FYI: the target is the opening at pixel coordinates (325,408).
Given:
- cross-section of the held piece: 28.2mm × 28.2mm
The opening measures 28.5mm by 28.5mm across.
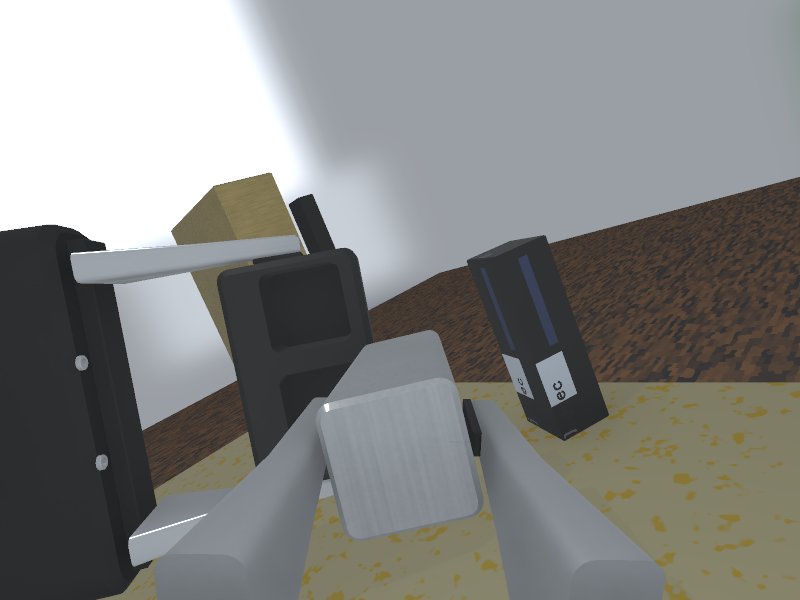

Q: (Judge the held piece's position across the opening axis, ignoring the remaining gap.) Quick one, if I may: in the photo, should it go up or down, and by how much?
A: Down, 11.7 mm
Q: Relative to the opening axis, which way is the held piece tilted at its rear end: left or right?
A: Left
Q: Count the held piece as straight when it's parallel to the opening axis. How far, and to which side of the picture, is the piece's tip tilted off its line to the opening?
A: 5° to the right
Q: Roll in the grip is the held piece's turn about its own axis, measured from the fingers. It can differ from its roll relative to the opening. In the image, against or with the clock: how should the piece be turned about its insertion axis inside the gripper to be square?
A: with the clock
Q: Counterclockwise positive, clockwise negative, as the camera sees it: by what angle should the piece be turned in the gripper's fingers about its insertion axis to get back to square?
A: -15°
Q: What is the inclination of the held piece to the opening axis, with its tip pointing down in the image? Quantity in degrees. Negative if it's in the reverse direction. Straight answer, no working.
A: -1
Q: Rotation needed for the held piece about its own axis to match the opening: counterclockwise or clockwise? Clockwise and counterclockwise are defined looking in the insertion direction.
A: Clockwise
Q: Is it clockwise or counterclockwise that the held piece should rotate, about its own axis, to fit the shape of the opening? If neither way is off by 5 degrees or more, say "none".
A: none
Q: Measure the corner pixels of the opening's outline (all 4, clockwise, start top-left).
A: (277, 377), (357, 361), (372, 438), (293, 455)
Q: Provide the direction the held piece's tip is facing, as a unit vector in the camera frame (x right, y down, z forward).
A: [0.04, -0.06, 1.00]
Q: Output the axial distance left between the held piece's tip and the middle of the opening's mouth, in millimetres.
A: 1.2 mm
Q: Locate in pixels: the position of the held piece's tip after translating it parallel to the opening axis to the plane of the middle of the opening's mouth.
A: (407, 374)
